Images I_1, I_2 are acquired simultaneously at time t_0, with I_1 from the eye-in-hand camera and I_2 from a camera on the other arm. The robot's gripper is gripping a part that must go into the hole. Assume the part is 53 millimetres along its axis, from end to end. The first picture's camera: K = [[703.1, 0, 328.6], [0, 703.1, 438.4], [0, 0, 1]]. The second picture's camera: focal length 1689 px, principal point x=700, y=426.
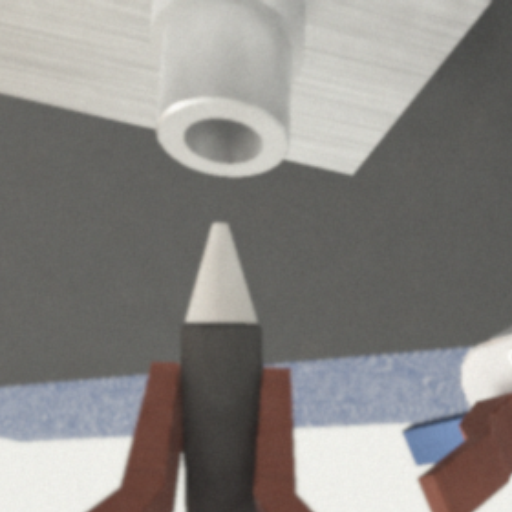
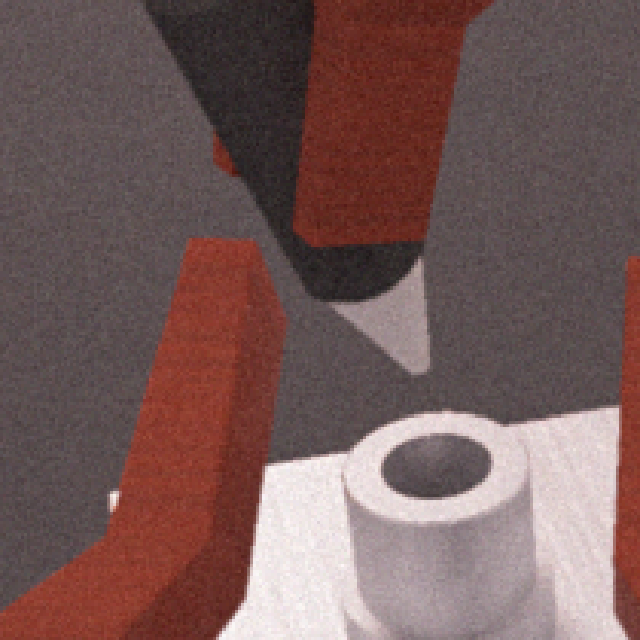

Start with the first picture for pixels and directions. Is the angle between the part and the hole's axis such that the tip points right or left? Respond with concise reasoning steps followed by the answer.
Tip at x=220, y=224
30 mm back along its center line: x=222, y=407
If it were straight, that would be at x=211, y=404
The difference has a component of 12.2 px right
At about 6.23 px/mm, that's 12.2 / 6.23 = 2.0 mm
Its rear end leans asin(2.0 / 30) = 4° that way, so its tip points left
Answer: Left
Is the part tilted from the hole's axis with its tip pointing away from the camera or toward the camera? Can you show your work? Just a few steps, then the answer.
If it were straight, the part would be seen about 64° from end-on
It's seen about 82° from end-on
Its rear end leans 82 - 64 = 18° away from the camera, so its tip points toward the camera
Answer: Toward
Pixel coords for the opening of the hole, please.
x=223, y=142
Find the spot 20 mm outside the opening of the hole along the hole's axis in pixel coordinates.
x=218, y=256
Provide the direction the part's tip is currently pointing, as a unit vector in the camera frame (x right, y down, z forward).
[0.01, -0.99, -0.16]
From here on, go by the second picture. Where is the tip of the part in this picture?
x=419, y=366
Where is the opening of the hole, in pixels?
x=436, y=465
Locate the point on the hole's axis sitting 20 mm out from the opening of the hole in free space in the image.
x=421, y=318
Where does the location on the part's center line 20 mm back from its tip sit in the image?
x=350, y=233
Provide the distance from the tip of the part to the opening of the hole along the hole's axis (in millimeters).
14.1 mm
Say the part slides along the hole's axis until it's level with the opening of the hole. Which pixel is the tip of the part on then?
x=430, y=467
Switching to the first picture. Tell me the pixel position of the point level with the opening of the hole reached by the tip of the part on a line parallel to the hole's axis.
x=224, y=145
